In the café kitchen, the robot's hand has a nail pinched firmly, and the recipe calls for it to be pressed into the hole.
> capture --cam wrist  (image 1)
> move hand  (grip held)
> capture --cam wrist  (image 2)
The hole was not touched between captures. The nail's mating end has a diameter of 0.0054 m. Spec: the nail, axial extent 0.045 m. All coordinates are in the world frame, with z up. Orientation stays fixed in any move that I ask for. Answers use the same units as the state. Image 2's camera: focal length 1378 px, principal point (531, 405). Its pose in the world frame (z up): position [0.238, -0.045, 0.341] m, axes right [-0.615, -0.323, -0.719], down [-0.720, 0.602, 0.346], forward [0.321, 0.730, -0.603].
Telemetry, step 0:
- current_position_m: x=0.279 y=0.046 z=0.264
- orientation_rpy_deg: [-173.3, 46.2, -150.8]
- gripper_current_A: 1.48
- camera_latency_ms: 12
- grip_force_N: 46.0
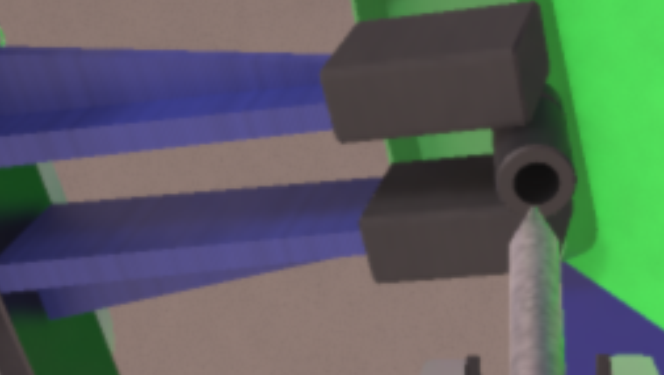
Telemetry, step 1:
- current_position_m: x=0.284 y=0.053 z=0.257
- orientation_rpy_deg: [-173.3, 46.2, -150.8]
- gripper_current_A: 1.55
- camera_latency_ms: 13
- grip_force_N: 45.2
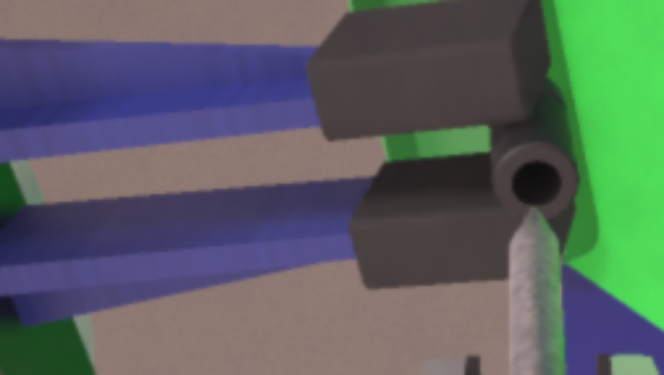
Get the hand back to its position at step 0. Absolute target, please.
x=0.279 y=0.046 z=0.264

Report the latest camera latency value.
13 ms

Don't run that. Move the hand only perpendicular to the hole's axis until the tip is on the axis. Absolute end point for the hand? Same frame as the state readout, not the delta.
x=0.283 y=0.054 z=0.256
